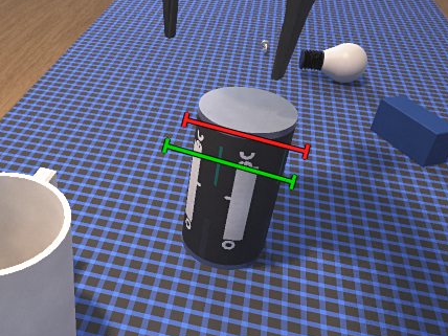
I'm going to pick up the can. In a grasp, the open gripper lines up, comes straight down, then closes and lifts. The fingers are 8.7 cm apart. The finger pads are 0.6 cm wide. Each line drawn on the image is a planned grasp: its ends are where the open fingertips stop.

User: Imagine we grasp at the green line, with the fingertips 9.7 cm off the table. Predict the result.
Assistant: It slips out as the fingers close.
